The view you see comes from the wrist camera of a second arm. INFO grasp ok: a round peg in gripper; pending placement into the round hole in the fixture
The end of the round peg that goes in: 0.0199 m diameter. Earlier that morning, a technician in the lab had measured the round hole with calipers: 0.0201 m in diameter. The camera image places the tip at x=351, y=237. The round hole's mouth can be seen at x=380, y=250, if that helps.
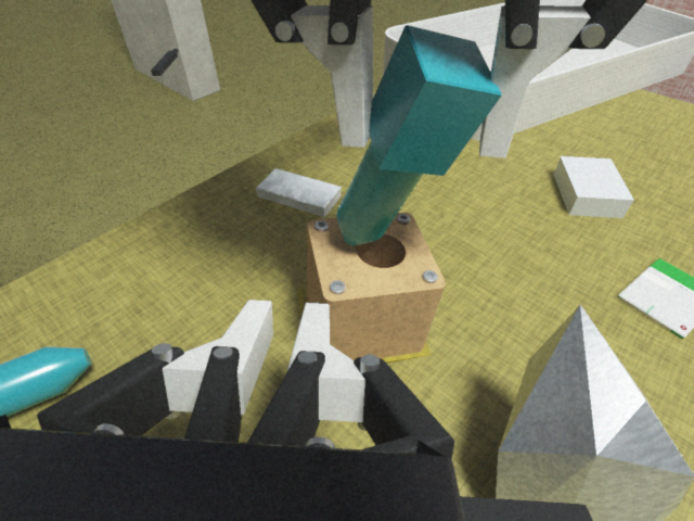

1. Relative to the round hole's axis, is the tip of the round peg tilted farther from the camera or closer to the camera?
farther

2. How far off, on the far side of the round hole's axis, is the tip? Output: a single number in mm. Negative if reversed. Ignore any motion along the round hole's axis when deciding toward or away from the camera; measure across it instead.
3.3

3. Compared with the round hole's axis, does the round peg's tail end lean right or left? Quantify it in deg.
15° right

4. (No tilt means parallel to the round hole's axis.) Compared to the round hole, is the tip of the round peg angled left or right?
Left.

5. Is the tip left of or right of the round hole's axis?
left

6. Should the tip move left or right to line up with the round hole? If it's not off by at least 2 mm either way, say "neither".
right
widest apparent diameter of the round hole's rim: 50 px
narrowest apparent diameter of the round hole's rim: 34 px
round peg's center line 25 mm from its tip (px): x=374, y=198
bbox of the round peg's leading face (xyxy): [342, 230, 360, 245]
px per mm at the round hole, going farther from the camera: 1.7
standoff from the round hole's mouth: 1.3 mm
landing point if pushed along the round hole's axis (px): x=351, y=240
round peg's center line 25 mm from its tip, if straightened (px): x=357, y=186
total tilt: 18°
